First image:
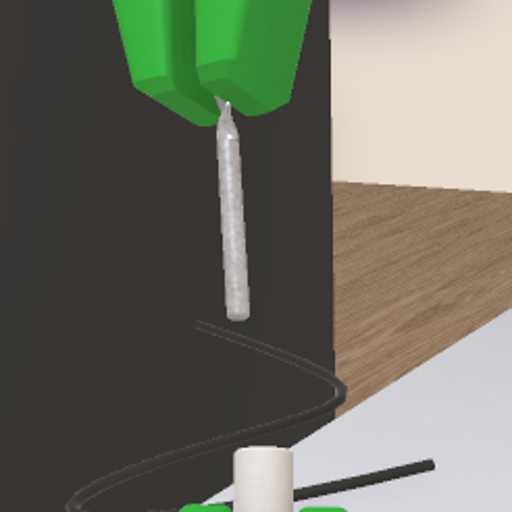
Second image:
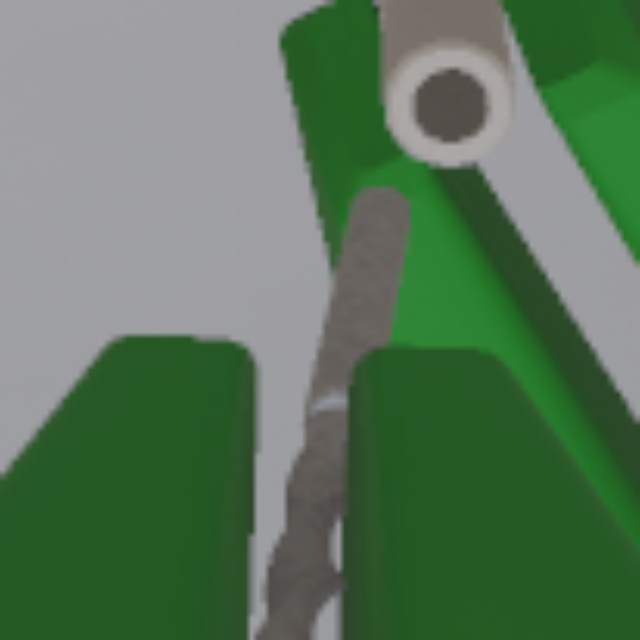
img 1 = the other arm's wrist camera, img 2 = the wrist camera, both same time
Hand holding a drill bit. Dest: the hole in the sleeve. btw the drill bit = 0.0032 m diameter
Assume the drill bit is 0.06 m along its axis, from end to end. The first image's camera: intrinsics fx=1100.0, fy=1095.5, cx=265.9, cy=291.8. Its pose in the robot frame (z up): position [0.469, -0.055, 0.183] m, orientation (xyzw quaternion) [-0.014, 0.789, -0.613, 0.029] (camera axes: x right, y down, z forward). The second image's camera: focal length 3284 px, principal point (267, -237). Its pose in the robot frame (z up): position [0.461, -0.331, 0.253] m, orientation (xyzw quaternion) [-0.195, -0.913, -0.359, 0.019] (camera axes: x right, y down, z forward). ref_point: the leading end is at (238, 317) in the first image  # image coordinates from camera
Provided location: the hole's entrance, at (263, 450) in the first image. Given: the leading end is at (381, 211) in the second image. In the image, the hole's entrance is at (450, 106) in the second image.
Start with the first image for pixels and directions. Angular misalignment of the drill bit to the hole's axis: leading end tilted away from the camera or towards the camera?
Towards
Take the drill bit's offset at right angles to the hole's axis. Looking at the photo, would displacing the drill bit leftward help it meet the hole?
No
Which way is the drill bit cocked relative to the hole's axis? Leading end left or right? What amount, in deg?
Right, 4°
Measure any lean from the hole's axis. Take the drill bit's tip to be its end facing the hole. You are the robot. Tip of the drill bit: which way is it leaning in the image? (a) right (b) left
a
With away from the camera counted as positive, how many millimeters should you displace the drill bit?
-2.4 mm
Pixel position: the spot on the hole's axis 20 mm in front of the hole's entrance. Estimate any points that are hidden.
(264, 303)
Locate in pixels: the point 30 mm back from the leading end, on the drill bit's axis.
(226, 123)
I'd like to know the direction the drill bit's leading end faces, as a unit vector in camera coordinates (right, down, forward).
[0.07, 0.95, -0.32]
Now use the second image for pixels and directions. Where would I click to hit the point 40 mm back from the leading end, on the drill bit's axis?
(311, 554)
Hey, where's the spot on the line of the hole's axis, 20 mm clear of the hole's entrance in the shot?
(463, 232)
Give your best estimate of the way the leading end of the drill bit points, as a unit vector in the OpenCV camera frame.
[0.10, -0.21, 0.97]
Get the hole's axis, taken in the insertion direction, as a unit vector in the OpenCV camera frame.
[0.02, -0.22, 0.97]
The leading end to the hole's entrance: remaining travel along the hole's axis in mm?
18.6 mm
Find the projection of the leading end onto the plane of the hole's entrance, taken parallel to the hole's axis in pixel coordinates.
(377, 96)
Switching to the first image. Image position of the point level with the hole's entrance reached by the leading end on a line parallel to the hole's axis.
(236, 452)
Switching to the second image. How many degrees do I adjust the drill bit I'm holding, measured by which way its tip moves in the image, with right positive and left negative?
-5°
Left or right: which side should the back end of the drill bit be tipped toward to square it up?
Right
